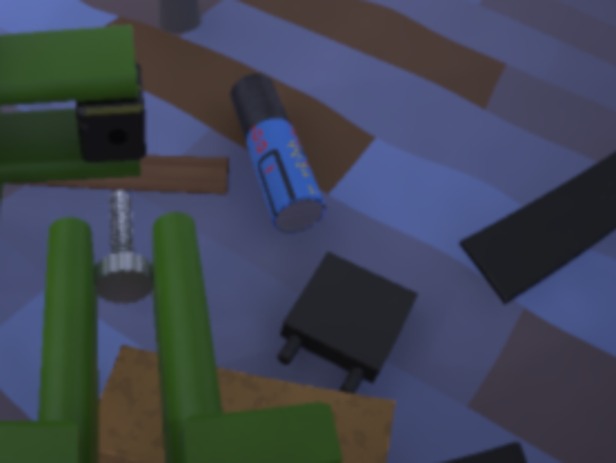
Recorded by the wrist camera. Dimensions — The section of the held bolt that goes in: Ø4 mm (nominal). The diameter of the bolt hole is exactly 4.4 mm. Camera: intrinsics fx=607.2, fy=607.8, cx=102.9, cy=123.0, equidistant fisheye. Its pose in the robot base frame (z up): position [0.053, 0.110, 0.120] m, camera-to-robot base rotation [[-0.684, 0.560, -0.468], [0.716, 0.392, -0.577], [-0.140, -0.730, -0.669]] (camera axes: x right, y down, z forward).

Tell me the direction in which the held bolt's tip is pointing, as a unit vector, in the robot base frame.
[-0.71, -0.70, -0.06]
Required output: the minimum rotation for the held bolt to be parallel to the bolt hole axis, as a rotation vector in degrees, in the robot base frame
[0, 0, 0]
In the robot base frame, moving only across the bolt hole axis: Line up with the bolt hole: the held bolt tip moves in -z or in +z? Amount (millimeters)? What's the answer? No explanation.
-z, 2.1 mm
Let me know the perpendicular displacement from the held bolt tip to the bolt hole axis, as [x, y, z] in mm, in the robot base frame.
[0.2, 0.0, -2.1]
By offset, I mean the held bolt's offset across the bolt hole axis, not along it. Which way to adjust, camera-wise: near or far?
Far.
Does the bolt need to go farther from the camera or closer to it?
Farther from the camera, by 2.1 mm.
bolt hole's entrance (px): (117, 137)
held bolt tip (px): (120, 197)
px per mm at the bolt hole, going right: 4.8
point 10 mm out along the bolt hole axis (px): (119, 170)
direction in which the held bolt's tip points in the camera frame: [-0.01, -0.63, 0.78]
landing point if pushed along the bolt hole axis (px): (117, 129)
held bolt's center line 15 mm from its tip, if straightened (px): (122, 263)
